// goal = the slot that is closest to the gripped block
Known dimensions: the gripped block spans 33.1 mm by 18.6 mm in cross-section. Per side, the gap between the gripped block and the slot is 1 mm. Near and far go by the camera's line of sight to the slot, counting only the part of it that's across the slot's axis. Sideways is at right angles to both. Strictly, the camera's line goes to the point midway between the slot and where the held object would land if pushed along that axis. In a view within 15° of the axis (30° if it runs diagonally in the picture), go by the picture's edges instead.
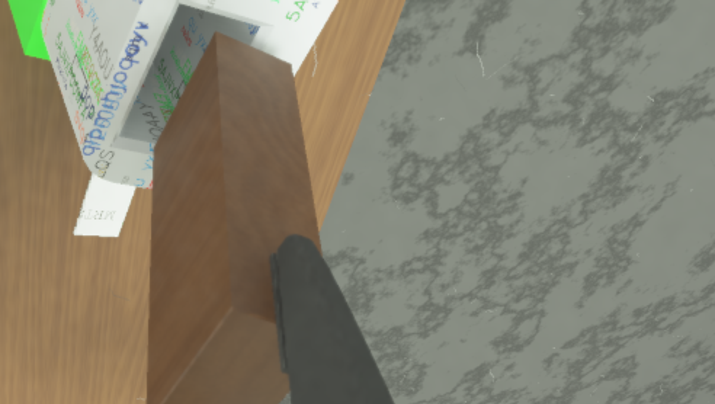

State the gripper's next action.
Tilt the gripped block's tail end 13 degrees right and 10 degrees away from the camera, pivoting on its leading end. Shift the gripped block 4.2 mm left and 5.0 mm toward the camera. Then push it straight in.
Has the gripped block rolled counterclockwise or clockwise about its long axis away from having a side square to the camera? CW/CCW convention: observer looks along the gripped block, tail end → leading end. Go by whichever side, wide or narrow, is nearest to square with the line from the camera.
Clockwise
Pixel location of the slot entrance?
(189,88)
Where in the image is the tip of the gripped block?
(219,107)
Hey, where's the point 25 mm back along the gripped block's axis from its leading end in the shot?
(223,175)
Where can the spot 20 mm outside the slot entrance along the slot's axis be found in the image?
(216,143)
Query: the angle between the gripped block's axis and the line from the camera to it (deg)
34
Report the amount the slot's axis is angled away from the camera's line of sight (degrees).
40
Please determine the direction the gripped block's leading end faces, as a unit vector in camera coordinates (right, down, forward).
[0.00, -0.75, 0.66]
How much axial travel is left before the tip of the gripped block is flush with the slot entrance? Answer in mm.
4.6 mm
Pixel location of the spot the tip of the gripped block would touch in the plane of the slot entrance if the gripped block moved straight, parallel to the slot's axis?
(213,95)
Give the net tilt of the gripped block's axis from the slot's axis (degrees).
16
